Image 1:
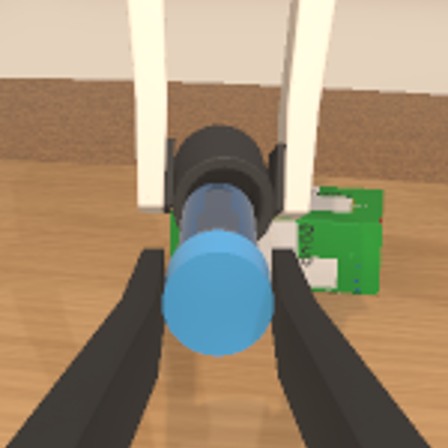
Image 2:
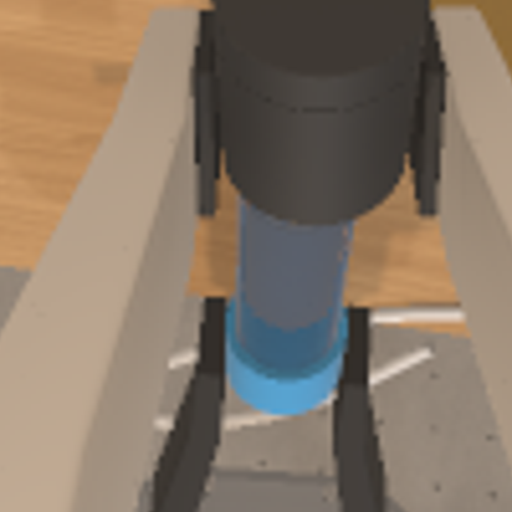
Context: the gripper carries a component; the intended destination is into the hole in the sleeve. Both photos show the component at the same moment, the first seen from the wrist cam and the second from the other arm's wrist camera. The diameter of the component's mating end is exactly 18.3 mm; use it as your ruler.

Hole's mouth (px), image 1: (224, 207)
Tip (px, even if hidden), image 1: (218, 217)
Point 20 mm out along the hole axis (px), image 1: (227, 233)
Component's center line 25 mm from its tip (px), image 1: (218, 249)
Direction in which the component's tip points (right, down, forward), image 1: [0.00, -0.33, 0.94]
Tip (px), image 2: (300, 177)
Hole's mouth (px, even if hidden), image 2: (314, 146)
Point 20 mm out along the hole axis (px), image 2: (311, 217)
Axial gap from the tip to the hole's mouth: 8 mm
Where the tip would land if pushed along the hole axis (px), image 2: (300, 146)
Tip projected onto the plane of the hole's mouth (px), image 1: (216, 206)

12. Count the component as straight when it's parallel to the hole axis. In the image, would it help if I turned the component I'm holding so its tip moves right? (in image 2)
No

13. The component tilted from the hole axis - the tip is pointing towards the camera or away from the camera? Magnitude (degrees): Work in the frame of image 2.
2.3° away

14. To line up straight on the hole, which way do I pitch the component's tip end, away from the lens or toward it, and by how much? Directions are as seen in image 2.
Toward the lens, 2.3°

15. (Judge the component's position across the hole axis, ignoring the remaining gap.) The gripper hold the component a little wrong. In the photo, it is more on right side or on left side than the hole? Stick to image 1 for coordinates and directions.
Left side
